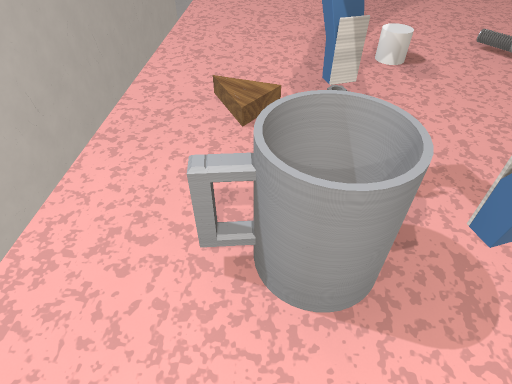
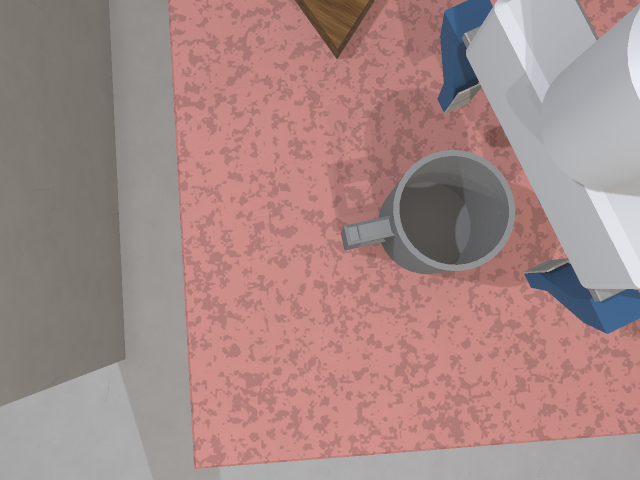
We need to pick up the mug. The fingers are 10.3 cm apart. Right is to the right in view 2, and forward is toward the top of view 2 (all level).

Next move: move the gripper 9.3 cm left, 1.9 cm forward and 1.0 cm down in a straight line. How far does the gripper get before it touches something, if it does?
About 2.5 cm
